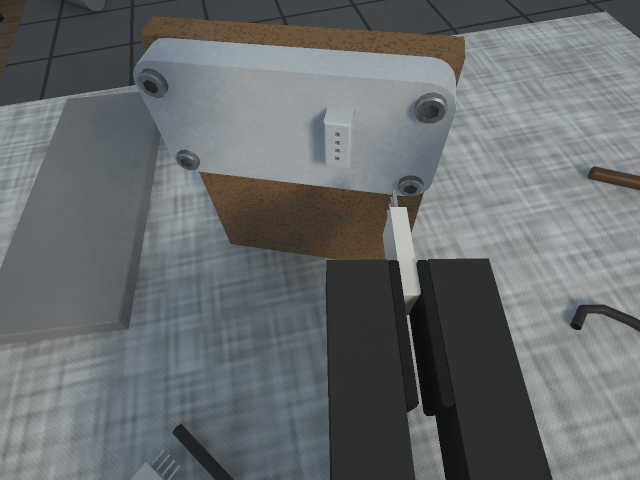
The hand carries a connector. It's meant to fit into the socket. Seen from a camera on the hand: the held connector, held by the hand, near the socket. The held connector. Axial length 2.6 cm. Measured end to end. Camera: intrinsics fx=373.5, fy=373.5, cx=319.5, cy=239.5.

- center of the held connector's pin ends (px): (390, 201)
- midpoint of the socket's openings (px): (336, 147)
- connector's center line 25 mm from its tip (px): (405, 299)
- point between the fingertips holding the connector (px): (401, 273)
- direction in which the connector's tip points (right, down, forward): [-0.01, -0.85, 0.53]
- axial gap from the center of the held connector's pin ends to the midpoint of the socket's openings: 9 mm
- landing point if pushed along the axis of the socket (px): (393, 173)
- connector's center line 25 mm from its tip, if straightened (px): (380, 297)
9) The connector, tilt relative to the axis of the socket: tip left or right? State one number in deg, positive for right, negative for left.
-11
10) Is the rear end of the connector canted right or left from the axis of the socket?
right
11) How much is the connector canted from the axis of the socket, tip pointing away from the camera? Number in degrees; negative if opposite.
0
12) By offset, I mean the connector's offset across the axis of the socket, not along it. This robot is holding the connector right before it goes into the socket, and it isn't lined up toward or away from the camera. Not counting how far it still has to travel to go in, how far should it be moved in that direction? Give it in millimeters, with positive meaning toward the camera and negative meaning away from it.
+6 mm
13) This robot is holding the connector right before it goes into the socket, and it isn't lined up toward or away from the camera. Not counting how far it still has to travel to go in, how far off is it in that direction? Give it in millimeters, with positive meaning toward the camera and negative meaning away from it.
-6 mm
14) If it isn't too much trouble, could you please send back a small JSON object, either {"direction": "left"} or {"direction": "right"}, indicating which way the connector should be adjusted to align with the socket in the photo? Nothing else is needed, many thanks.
{"direction": "left"}
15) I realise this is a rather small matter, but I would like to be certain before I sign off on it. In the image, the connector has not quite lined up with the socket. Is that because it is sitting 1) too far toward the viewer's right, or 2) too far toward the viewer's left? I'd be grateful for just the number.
1
